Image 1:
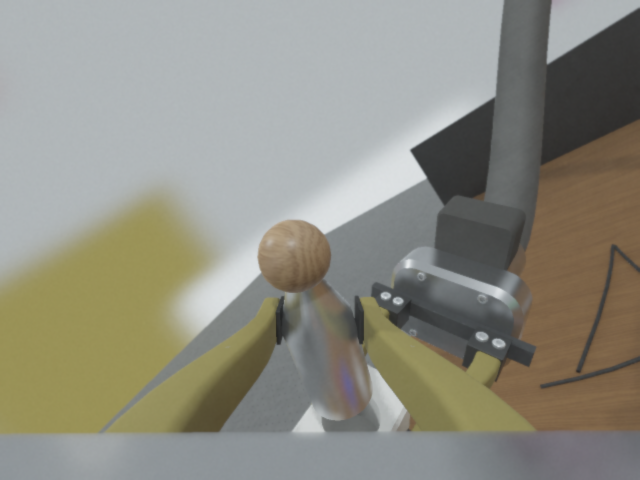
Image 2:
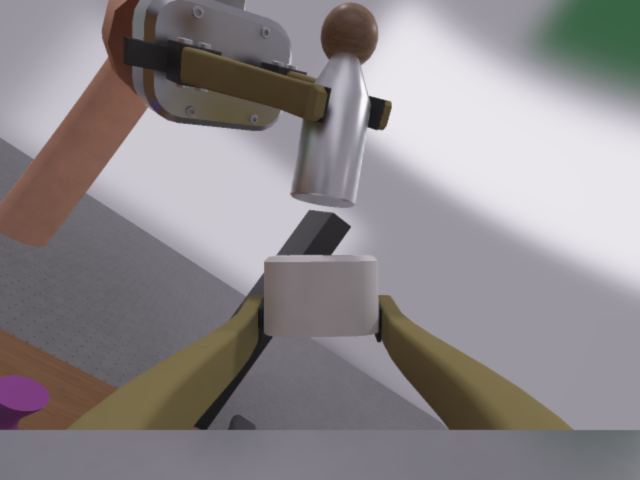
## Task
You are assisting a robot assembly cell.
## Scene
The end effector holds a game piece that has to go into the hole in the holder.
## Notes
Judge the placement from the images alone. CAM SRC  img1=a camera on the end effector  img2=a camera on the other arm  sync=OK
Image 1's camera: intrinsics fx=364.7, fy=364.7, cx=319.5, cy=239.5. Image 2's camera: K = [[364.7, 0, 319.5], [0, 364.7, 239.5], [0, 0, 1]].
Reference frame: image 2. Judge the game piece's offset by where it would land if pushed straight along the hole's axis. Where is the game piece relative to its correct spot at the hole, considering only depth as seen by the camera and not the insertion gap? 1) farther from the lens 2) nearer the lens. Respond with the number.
1
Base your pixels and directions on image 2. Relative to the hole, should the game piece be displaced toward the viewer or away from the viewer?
Toward the viewer
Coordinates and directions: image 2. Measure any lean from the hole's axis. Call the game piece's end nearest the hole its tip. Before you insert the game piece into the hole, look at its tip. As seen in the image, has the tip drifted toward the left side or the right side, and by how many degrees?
The left side, 10 degrees
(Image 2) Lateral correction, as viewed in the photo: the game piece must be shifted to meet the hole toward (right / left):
Left
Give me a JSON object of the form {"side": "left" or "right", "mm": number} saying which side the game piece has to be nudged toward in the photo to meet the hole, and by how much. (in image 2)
{"side": "left", "mm": 1}
